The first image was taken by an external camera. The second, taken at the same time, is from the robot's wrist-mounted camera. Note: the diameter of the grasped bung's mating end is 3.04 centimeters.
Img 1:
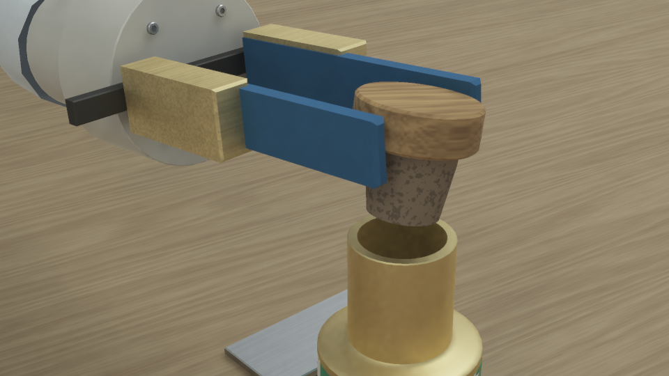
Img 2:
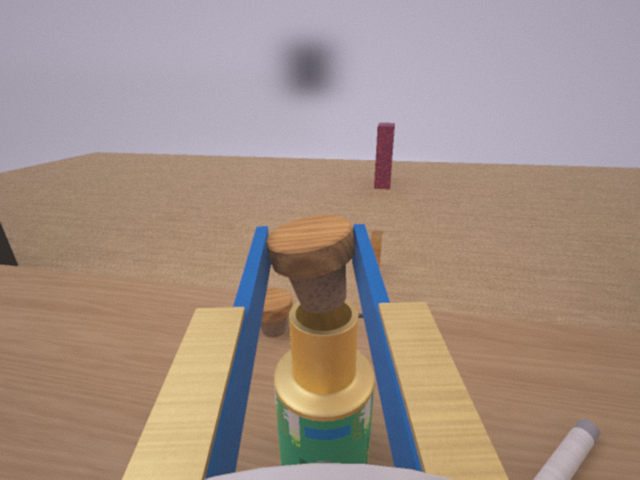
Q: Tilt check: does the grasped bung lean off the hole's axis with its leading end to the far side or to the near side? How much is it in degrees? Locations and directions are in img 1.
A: 8° to the near side
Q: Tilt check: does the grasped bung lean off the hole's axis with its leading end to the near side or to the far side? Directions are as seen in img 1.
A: Near side
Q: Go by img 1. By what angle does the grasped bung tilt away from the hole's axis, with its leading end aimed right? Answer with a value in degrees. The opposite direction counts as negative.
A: -7
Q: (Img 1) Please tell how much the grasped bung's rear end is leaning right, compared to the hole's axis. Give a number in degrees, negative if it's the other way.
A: 7
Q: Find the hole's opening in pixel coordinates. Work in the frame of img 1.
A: [402, 235]
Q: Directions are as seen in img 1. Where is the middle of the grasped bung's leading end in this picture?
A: [402, 212]
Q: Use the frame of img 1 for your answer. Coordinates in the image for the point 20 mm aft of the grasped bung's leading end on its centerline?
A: [411, 155]
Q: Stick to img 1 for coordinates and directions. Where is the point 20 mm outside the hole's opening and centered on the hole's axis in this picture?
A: [403, 183]
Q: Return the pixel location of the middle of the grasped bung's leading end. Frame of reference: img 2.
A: [323, 298]
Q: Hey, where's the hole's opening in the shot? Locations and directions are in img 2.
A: [323, 312]
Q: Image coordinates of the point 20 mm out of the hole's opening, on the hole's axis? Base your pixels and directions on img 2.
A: [323, 280]
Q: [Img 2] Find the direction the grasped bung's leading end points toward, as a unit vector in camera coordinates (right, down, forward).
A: [0.19, 0.90, 0.40]
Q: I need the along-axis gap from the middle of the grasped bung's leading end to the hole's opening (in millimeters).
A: 9
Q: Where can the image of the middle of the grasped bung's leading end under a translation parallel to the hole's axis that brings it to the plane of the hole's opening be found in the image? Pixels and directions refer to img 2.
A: [323, 312]
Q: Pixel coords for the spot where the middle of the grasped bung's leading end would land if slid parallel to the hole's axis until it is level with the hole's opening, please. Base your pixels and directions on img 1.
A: [402, 235]
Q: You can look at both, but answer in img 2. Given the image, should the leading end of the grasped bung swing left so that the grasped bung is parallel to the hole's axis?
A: Yes
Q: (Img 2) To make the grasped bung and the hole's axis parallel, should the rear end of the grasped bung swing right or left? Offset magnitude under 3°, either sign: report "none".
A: Right
